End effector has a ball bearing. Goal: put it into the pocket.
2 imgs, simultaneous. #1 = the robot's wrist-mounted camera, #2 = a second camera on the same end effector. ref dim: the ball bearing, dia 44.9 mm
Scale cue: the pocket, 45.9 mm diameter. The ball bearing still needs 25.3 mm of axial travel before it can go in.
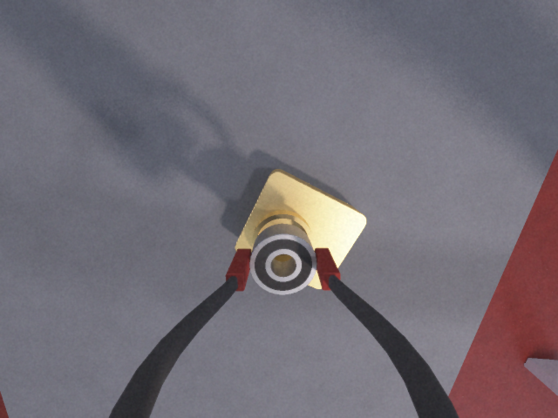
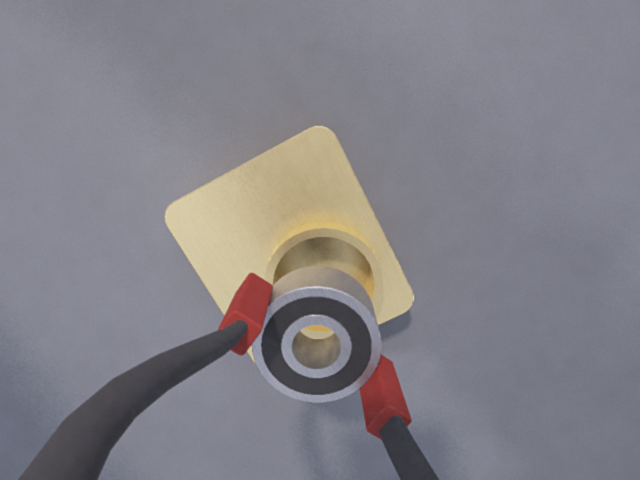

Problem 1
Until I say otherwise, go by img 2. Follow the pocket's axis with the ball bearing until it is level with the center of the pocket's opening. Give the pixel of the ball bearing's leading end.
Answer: (317, 294)

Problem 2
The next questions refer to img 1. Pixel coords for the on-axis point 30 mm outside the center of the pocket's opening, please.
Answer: (283, 260)

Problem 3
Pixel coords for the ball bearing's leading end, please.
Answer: (282, 251)

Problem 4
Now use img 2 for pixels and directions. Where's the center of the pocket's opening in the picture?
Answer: (323, 285)

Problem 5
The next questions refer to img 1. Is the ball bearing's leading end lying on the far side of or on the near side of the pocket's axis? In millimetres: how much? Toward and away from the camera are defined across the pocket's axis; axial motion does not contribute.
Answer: Near side, 5 mm

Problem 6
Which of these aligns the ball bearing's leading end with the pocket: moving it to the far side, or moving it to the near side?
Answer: Far side

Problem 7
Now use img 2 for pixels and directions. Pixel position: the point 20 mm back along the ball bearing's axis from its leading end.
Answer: (316, 346)

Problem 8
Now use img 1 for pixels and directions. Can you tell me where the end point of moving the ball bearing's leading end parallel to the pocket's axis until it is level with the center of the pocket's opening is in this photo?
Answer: (282, 238)

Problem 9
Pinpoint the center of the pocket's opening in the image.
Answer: (282, 243)

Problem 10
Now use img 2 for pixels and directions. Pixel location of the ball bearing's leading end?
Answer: (317, 319)

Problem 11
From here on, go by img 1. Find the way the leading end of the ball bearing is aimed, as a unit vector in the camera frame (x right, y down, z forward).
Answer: [-0.04, -0.25, 0.97]

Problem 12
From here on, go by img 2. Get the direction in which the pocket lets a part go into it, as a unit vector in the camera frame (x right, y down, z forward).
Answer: [0.00, -0.27, 0.96]

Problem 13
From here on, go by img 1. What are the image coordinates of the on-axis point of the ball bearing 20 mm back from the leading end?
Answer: (283, 265)

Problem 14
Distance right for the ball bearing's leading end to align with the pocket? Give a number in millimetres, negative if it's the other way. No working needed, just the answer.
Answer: 0

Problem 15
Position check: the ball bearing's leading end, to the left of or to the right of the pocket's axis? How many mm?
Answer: 0 mm

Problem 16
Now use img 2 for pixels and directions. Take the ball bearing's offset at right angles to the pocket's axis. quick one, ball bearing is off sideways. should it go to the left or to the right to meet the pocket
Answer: to the right

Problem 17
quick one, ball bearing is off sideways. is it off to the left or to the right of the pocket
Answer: to the left
